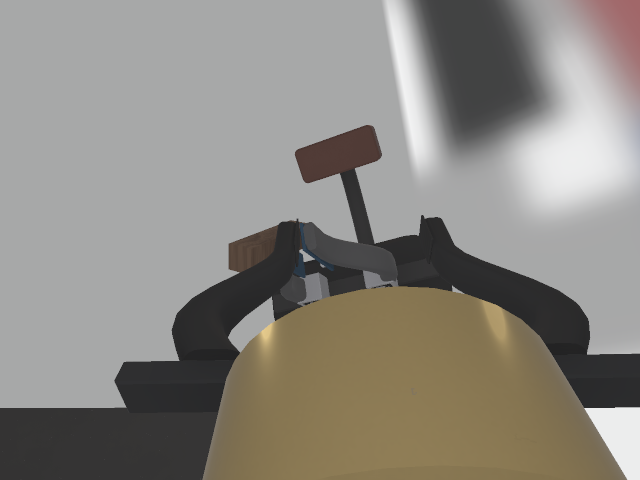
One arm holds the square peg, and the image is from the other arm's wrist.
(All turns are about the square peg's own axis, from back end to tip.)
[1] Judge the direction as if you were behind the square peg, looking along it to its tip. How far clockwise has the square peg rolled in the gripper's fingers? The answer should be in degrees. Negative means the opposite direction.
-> -23
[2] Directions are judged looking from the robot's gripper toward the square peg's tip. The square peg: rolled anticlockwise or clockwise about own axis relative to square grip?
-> anticlockwise
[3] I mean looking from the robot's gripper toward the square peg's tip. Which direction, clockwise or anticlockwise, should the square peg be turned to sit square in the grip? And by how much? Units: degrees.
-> clockwise, 23°
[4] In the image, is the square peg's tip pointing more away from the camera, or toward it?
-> toward
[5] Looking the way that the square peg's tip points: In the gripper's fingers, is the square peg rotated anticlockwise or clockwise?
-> anticlockwise
